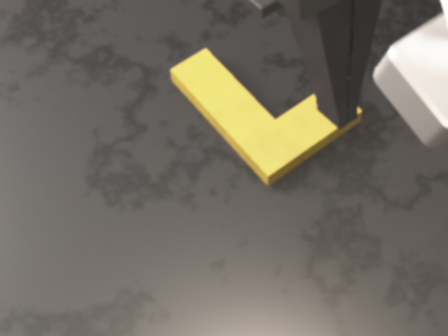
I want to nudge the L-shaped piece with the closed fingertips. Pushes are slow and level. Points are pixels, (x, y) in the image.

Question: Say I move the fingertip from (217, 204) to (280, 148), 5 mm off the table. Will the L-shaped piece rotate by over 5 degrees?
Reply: Yes.
